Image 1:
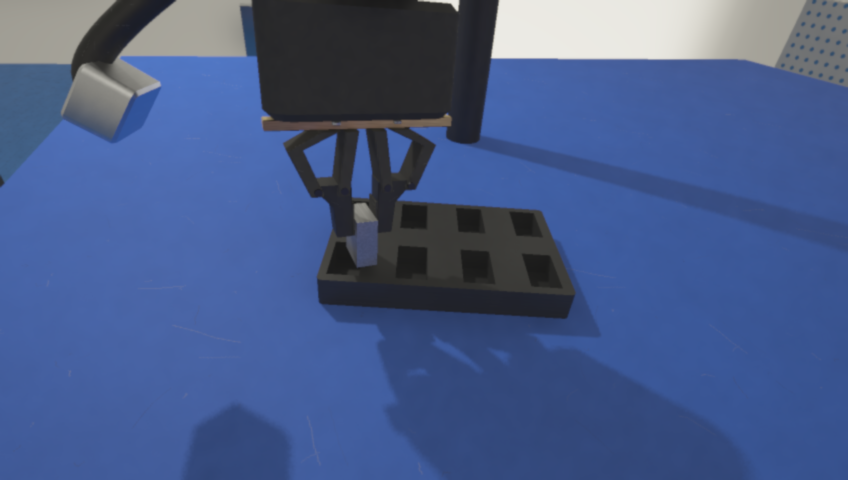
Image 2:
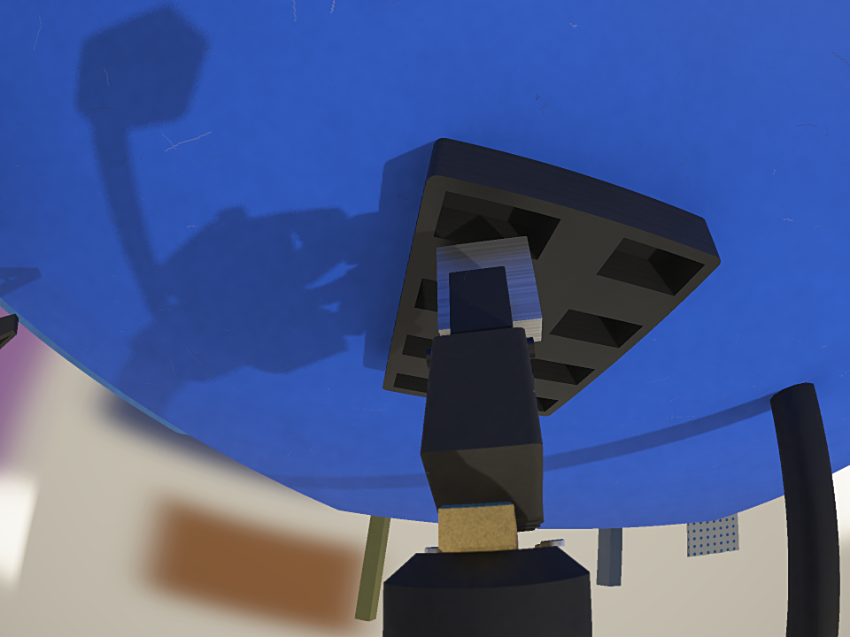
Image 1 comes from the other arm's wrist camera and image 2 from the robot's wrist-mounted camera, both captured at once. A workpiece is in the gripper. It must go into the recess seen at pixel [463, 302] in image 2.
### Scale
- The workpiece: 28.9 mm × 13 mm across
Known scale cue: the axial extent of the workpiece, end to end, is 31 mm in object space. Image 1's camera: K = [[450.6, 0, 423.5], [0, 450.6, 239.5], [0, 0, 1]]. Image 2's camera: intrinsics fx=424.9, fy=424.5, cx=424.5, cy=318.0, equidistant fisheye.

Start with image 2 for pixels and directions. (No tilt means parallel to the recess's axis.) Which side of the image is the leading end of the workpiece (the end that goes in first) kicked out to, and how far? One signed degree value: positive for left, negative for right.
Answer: 7°

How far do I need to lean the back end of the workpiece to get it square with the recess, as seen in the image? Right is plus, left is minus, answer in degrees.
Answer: -7°

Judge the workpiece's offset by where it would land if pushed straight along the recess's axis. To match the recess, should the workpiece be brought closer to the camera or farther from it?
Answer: Farther

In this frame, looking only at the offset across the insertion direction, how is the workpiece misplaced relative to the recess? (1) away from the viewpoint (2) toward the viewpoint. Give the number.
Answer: 2

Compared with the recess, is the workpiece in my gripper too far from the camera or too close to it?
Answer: It's too close to the camera.

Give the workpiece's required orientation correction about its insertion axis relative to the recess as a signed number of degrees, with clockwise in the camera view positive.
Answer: 22°

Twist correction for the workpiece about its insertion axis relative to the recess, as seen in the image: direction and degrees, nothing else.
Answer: clockwise 22°

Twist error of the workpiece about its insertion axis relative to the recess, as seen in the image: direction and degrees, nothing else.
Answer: counterclockwise 22°

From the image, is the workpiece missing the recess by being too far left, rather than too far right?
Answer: No

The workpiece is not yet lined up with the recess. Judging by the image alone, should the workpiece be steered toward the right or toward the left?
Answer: Toward the left

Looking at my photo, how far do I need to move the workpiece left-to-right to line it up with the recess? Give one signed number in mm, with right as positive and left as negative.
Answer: -6.1 mm
